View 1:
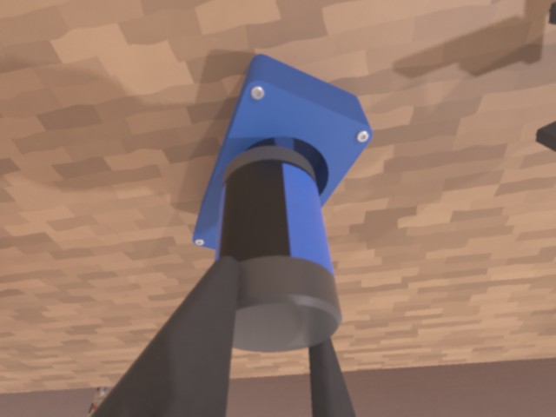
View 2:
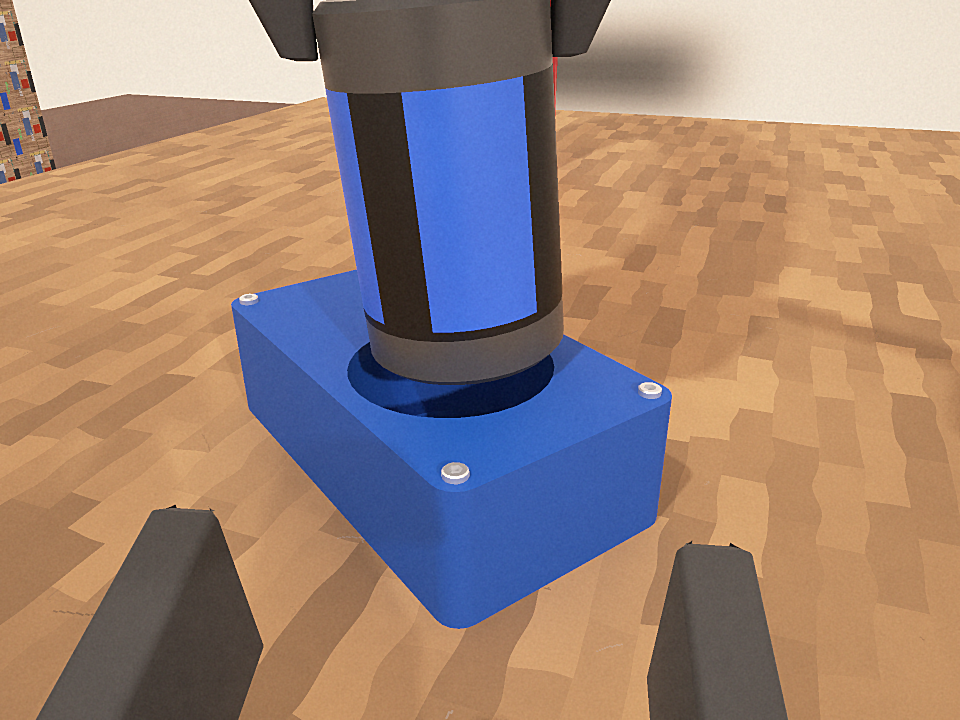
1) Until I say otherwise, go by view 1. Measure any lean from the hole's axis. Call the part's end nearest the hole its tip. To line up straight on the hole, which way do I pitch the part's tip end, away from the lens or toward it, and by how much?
Away from the lens, 4°
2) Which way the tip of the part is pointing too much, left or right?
It points too much to the left.
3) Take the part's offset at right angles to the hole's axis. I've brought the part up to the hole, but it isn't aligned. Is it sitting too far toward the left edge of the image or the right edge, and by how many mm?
The left edge, 6.8 mm
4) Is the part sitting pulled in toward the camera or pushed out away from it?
Pulled in toward the camera, 0.7 mm.
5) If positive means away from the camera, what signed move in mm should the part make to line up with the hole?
+0.7 mm
